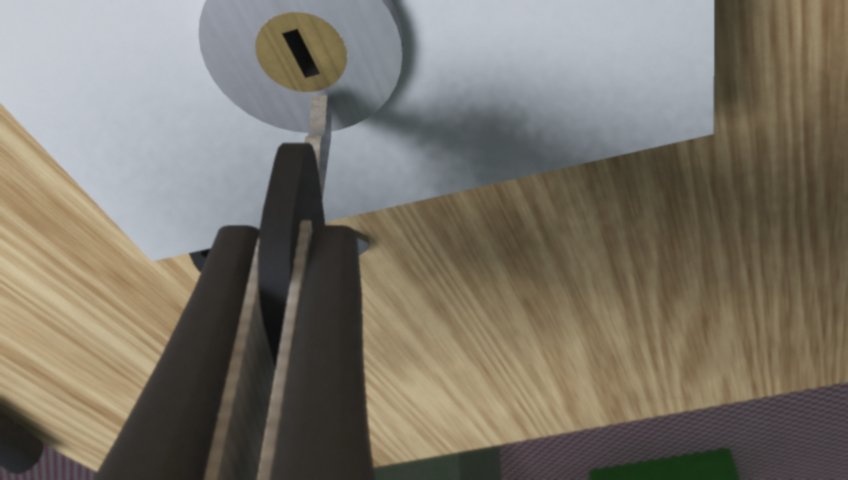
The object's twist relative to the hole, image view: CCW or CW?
CW
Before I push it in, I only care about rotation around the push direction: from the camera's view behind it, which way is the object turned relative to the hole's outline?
Clockwise
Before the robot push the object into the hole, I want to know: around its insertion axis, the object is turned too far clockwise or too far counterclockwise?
Too far clockwise
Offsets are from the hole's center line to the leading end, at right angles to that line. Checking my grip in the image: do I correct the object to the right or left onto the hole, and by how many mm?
Left, 4.8 mm
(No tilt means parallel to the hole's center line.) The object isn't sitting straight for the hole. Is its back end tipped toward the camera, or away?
Toward
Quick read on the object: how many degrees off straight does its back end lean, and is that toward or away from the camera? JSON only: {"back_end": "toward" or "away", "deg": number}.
{"back_end": "toward", "deg": 2}
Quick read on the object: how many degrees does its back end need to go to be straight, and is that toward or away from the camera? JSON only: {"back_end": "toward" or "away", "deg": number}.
{"back_end": "away", "deg": 2}
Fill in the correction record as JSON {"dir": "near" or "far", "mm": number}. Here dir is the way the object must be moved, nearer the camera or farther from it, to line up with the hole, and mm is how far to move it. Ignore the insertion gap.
{"dir": "near", "mm": 7.3}
